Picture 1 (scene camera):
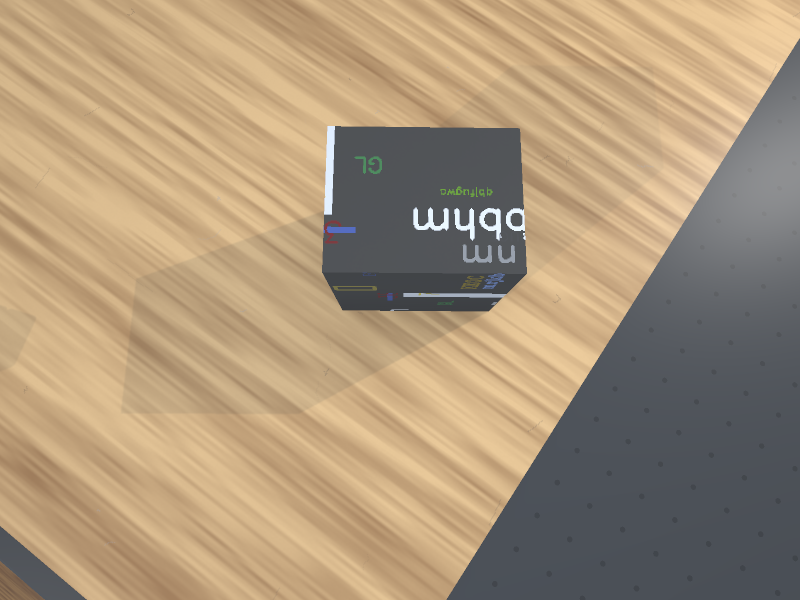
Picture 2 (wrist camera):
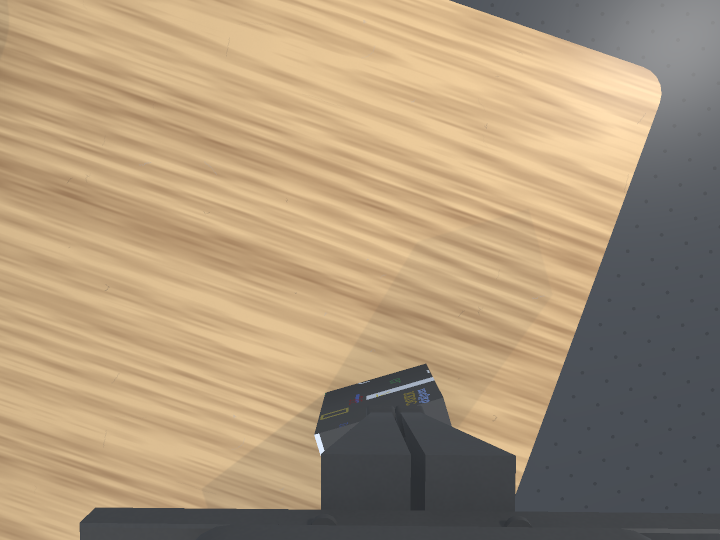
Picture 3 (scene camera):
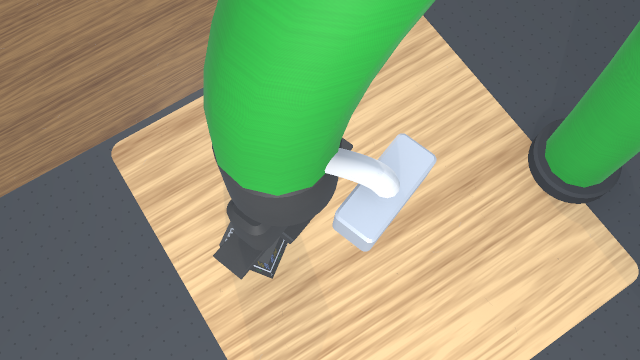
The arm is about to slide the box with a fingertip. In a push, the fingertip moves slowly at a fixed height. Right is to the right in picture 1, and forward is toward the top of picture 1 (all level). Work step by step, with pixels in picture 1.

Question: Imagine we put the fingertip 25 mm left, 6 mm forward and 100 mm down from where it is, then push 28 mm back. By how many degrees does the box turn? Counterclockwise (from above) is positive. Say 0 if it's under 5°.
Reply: Center of mass: (419, 231)
Path: (375, 141) to (374, 206)
Looking along the push, its line passes 17 mm right of the center of mass.
Pushing on the right turns it counterclockwise.
Answer: 25
